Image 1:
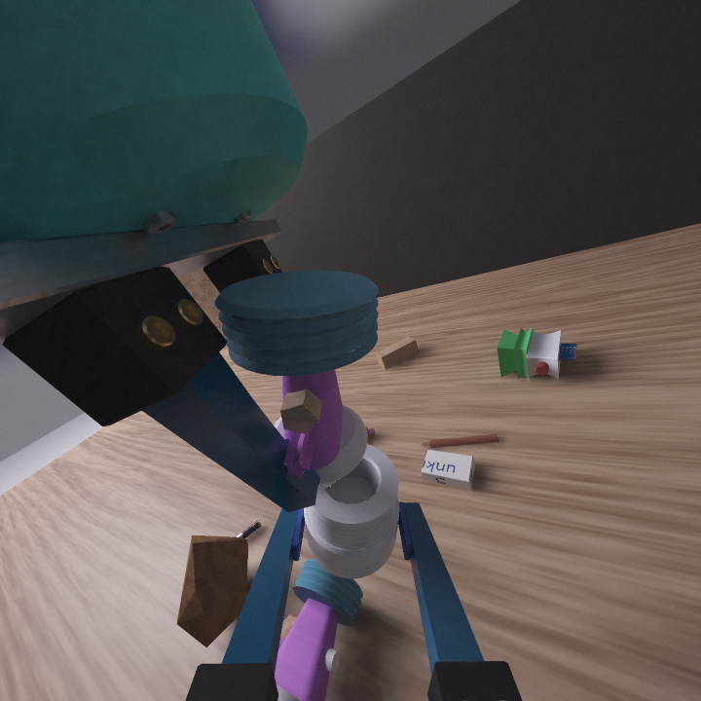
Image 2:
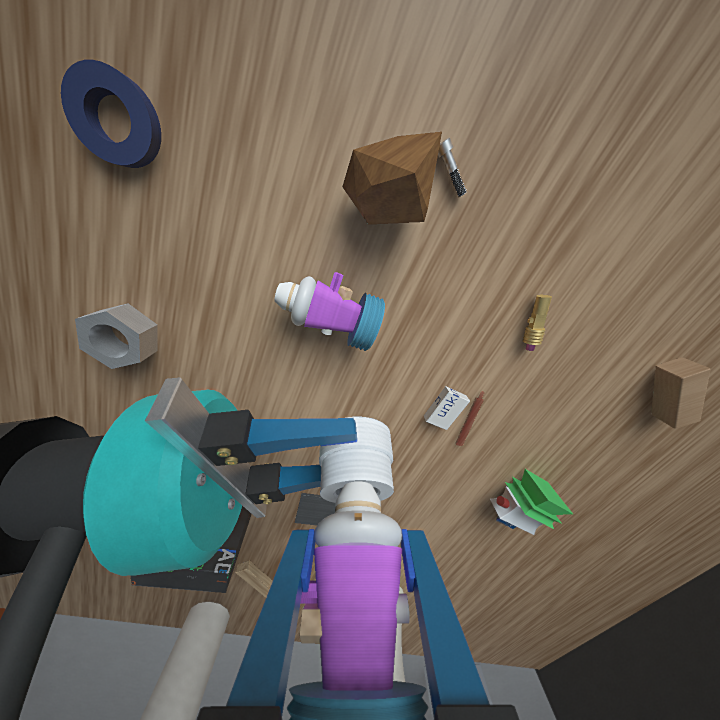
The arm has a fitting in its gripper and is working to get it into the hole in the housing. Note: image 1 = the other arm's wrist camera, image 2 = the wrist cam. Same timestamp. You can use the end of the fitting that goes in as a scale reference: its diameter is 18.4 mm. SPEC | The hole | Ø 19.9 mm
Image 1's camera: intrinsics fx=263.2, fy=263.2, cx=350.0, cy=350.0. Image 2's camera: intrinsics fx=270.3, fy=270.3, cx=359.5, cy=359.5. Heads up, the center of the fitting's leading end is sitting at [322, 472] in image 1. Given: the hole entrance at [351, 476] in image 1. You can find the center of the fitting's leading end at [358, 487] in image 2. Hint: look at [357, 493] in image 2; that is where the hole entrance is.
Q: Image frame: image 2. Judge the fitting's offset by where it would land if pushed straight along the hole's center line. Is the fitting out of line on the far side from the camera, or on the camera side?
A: On the camera side, 10.8 mm.
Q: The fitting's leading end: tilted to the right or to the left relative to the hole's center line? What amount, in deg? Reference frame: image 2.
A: 2° right
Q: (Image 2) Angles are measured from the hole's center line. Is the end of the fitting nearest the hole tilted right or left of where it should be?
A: right
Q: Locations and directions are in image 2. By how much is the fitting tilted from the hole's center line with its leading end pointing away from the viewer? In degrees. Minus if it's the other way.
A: 2
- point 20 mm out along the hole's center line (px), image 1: [351, 434]
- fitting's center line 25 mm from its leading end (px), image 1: [315, 420]
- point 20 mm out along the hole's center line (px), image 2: [358, 545]
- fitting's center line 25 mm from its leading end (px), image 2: [357, 559]
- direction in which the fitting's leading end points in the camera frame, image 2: [0.00, -0.70, 0.71]
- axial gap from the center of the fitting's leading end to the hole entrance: 0.8 mm
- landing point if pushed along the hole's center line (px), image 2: [358, 485]
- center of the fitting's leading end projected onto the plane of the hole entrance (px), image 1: [322, 474]
